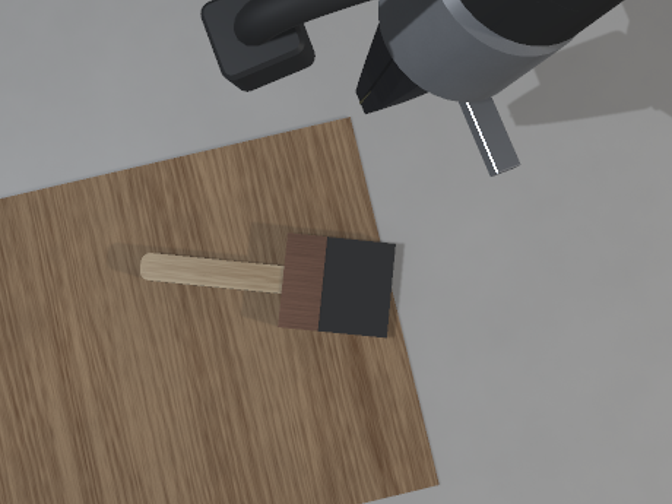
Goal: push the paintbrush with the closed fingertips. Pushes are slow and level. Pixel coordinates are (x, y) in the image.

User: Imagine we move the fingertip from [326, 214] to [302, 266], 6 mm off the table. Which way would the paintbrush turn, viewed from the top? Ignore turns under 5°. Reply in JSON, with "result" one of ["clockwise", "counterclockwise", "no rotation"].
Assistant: {"result": "no rotation"}
